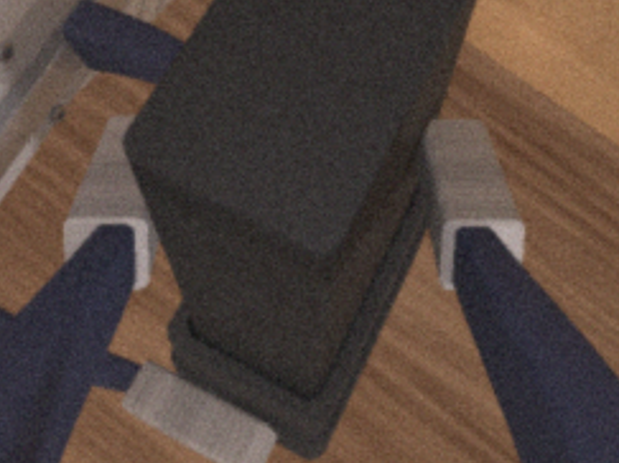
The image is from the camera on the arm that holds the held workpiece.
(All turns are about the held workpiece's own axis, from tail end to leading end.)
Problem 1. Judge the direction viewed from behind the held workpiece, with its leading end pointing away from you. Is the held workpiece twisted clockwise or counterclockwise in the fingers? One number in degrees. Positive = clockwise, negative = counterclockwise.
+27
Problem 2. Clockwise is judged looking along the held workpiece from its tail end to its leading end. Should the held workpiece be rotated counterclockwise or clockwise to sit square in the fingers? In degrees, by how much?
27° counterclockwise
